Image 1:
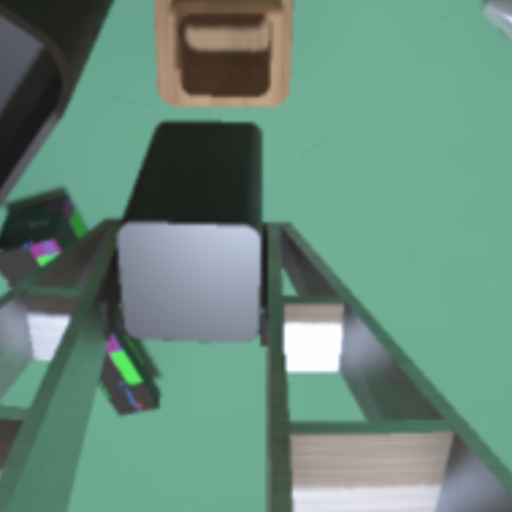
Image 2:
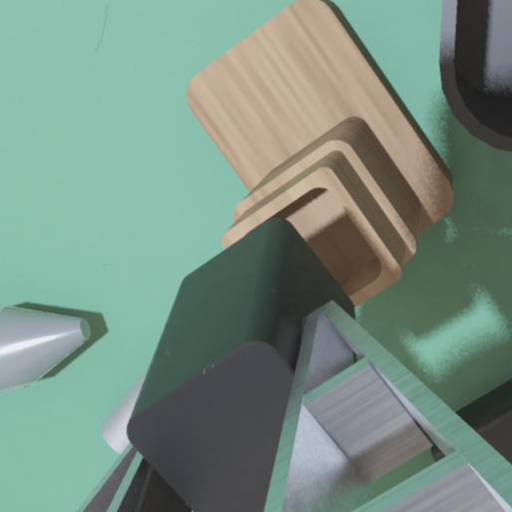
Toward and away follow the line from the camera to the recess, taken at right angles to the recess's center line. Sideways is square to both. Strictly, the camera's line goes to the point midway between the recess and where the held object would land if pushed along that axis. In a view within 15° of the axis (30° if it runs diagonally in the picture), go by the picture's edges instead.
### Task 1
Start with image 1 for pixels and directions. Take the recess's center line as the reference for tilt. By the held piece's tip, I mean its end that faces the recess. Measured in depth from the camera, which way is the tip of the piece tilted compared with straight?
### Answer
Away from the camera
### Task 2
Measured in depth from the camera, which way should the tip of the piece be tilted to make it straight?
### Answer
Toward the camera
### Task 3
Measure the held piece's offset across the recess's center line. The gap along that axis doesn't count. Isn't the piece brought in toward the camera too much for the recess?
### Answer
No
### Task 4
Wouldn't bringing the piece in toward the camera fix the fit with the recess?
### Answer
Yes
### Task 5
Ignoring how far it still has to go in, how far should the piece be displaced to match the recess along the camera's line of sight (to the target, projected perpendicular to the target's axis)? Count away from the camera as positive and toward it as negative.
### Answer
-4.3 mm
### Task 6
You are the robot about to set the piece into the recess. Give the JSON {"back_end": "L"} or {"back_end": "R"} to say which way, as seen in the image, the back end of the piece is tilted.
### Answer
{"back_end": "L"}
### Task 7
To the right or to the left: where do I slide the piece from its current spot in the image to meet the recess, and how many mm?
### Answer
To the right, 2.0 mm
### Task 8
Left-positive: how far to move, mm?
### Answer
-2.0 mm
